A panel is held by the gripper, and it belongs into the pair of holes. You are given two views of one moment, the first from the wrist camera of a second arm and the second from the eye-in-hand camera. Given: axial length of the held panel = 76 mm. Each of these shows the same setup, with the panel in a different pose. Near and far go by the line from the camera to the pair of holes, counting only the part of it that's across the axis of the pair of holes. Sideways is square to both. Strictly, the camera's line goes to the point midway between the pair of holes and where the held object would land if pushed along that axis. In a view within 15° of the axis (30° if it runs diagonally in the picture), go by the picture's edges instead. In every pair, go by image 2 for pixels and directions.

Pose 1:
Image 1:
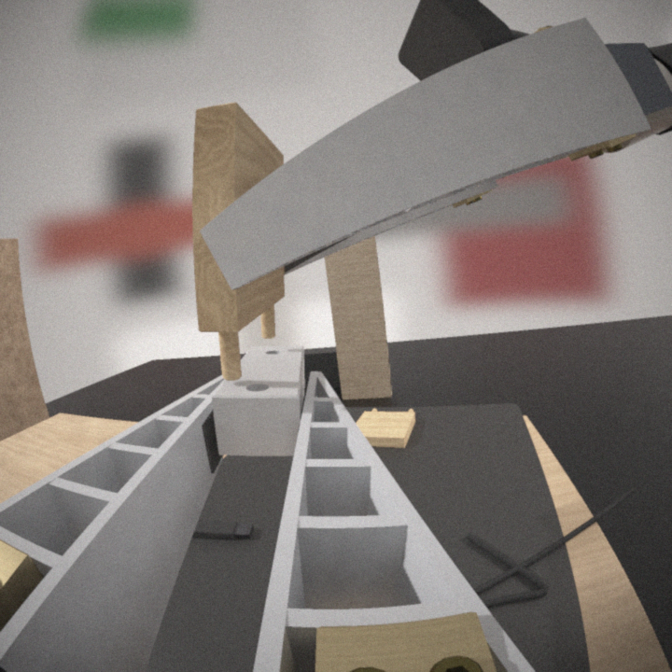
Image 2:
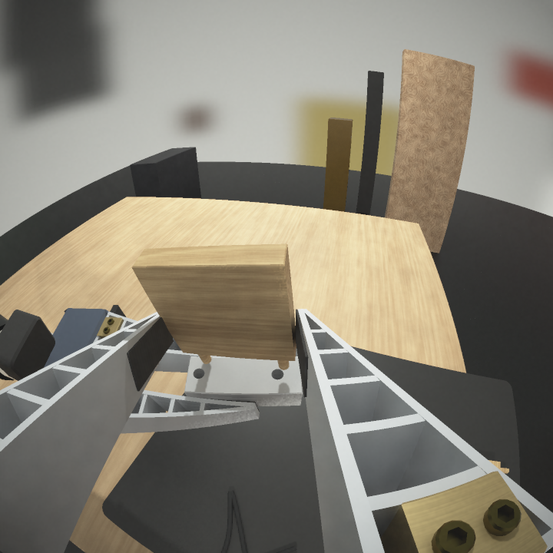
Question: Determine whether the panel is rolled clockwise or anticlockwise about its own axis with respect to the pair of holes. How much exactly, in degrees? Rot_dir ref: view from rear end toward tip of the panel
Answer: 7.7° clockwise
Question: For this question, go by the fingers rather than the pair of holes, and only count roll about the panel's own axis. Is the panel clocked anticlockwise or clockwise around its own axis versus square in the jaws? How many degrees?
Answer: 7.7° clockwise

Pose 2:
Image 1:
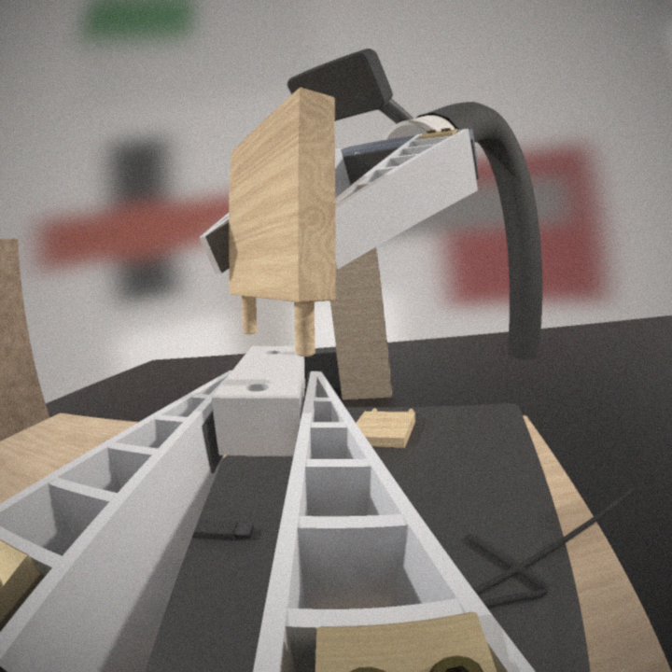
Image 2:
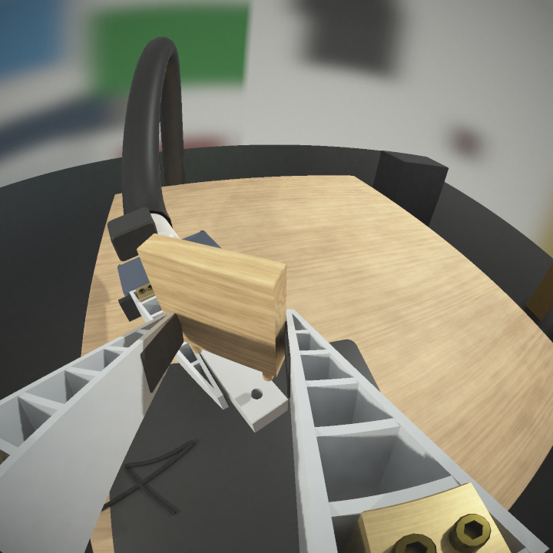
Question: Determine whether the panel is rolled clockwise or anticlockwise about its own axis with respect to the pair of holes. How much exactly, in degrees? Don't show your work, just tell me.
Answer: 30.9° anticlockwise
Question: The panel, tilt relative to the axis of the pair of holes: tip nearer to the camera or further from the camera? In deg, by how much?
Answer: 0.0°
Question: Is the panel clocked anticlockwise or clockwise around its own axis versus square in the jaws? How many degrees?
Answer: 22.6° clockwise

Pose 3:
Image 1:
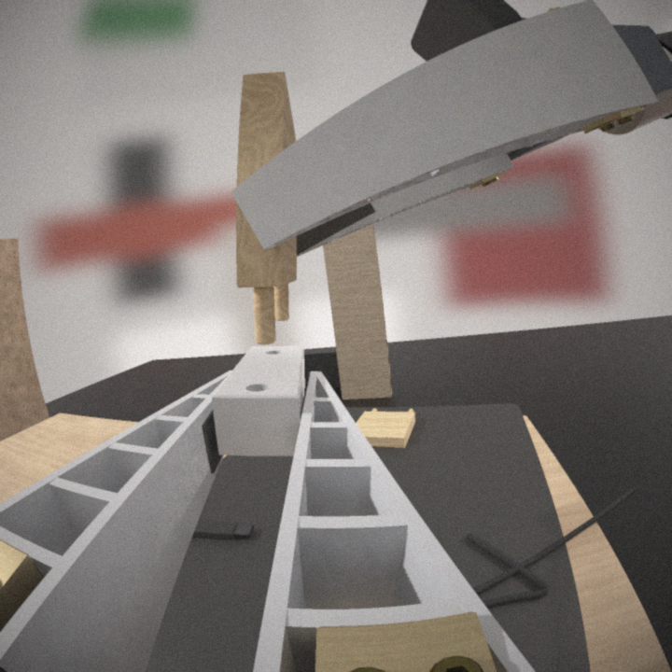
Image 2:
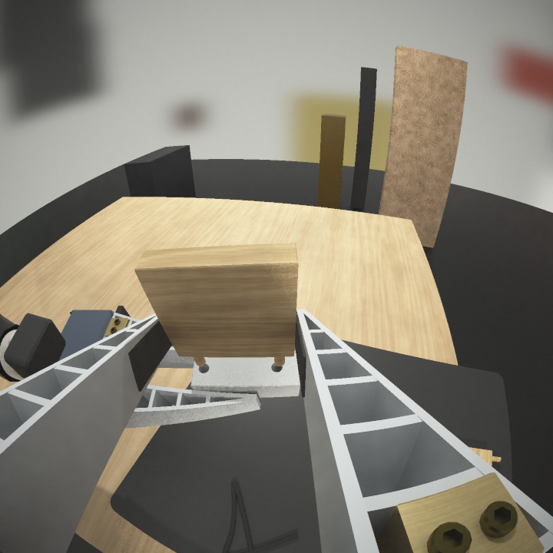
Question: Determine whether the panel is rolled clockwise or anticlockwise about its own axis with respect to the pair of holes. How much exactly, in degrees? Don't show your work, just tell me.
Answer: 1.3° clockwise
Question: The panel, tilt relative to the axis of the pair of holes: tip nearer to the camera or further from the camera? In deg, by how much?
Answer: 0.2° nearer
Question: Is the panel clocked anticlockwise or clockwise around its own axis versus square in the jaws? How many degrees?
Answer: 0.0°

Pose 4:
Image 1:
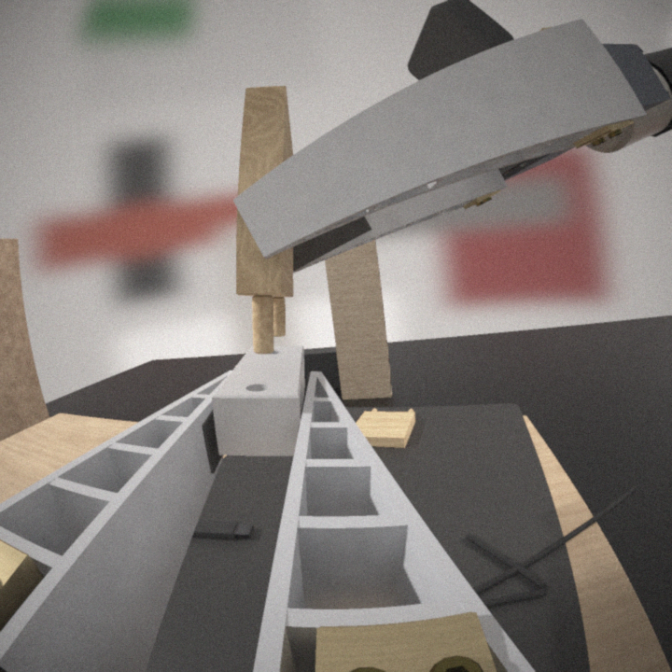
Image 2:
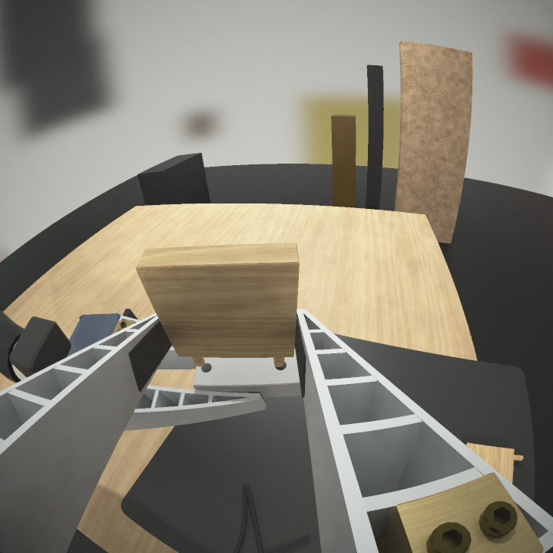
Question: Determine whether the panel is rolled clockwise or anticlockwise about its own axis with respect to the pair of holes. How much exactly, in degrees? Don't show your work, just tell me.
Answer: 0.0°
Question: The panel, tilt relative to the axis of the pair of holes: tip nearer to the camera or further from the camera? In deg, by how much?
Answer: 1.8° further
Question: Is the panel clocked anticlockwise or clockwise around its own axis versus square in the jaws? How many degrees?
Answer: 0.0°

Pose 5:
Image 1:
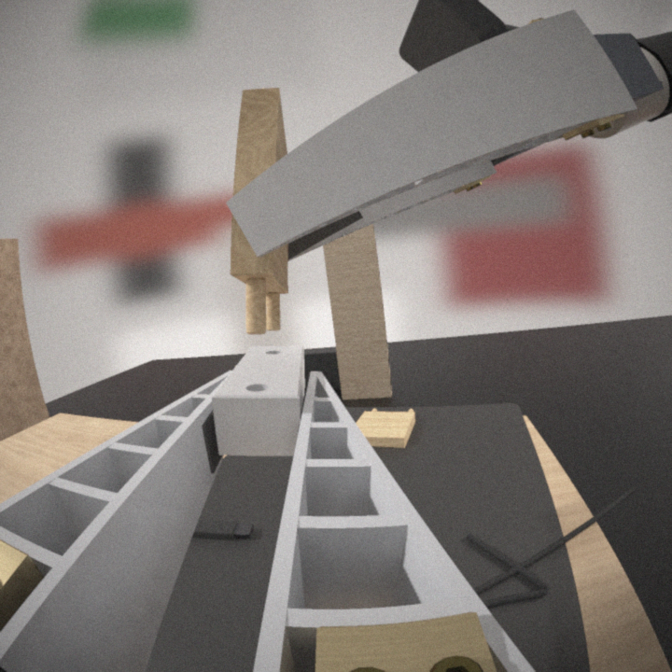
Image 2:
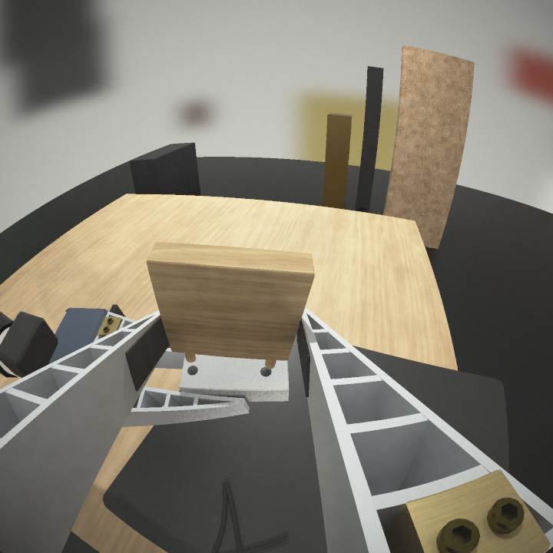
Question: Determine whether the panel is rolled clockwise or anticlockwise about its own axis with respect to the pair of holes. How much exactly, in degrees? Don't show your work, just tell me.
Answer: 0.0°
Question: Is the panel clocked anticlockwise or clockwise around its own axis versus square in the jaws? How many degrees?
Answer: 0.0°

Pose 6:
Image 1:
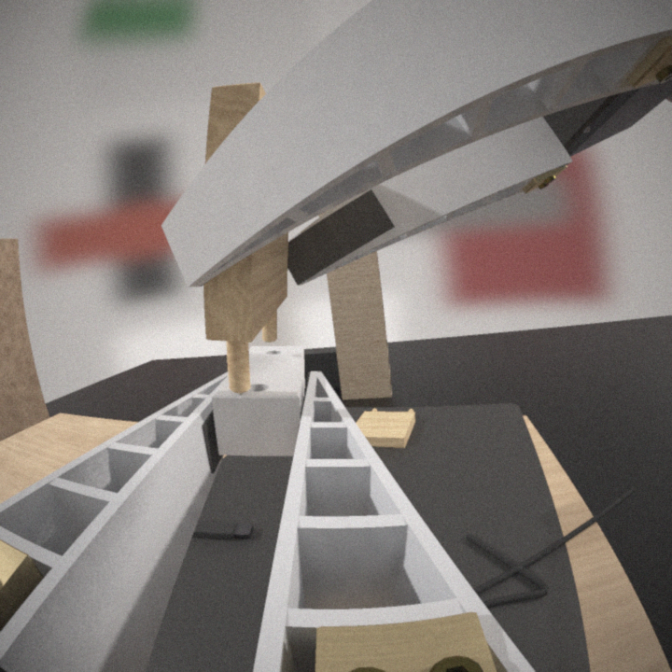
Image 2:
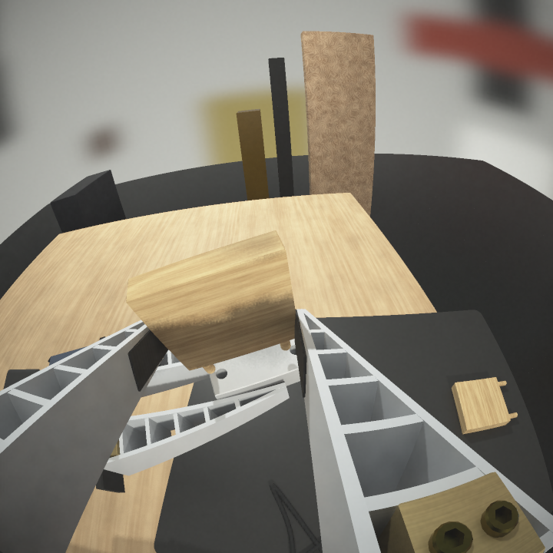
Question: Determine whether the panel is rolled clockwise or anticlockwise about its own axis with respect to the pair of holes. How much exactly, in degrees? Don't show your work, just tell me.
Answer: 4.1° clockwise
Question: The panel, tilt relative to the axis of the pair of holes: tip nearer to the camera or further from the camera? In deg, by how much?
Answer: 2.9° further
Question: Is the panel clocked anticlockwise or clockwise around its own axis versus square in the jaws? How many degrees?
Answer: 15.4° anticlockwise
